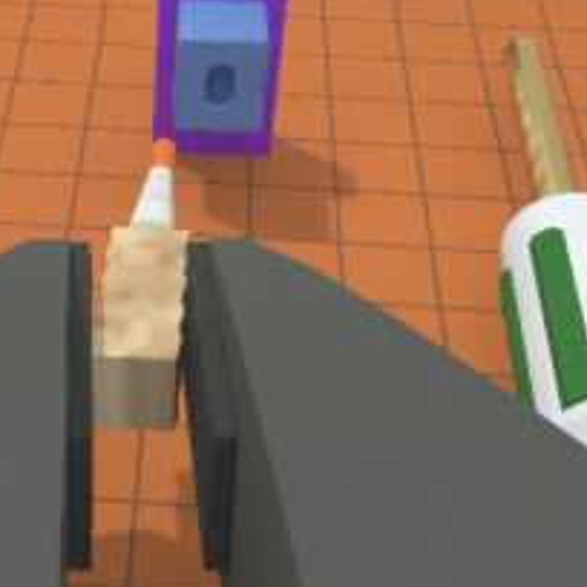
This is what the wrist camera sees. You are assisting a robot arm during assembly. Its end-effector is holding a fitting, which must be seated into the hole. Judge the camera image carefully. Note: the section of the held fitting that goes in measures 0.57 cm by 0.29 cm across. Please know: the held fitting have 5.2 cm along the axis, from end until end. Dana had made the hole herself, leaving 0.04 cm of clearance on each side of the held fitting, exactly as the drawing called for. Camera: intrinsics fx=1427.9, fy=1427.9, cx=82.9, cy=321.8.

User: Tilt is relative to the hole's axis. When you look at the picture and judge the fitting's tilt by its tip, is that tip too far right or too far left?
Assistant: The tip is too far right.

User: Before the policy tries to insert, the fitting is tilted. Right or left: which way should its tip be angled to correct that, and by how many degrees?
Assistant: Left, 2 degrees

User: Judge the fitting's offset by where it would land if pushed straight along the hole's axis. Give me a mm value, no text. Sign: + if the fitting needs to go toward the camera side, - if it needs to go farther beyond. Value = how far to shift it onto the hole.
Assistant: -1.5

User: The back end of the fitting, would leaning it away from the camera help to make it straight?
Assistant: Yes

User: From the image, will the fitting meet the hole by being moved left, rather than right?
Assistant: No
